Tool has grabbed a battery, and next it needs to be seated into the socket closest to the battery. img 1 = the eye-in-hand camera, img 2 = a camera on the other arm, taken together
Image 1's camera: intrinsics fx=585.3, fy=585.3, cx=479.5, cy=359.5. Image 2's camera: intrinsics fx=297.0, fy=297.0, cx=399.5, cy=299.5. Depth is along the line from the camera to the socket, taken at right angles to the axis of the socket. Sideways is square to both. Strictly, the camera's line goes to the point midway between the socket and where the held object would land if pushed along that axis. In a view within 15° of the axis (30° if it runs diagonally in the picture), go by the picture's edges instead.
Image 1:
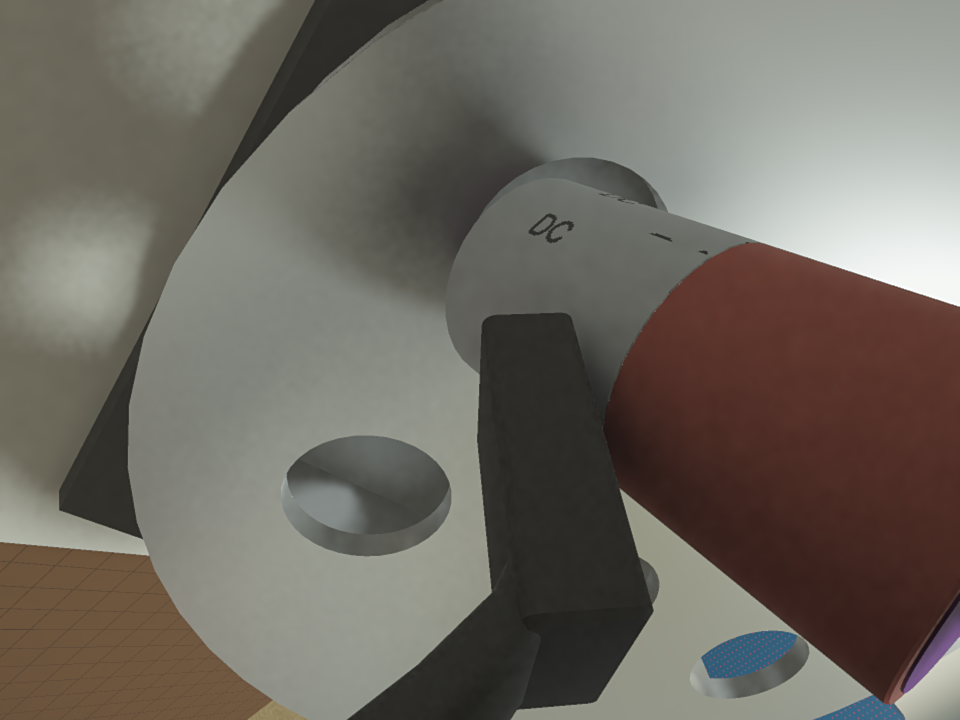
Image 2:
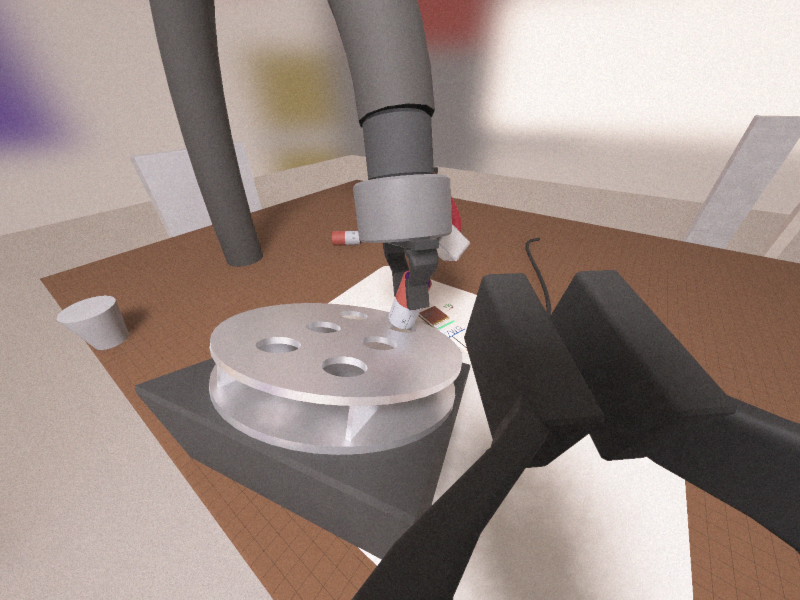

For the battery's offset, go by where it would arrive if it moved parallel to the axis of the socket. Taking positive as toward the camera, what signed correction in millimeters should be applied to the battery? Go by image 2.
+5.8 mm
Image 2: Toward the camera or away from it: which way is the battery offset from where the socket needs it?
Away
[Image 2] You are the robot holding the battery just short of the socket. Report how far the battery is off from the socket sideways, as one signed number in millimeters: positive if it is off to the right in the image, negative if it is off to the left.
-1.6 mm
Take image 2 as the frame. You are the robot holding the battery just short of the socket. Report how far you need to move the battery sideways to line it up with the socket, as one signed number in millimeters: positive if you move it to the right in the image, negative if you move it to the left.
+1.6 mm
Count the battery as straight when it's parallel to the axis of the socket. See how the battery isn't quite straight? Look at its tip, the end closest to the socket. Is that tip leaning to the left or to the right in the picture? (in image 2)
Left
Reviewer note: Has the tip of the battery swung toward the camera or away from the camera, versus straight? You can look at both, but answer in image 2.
The tip has swung 27° away from the camera.
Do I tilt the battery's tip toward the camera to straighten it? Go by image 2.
Yes.
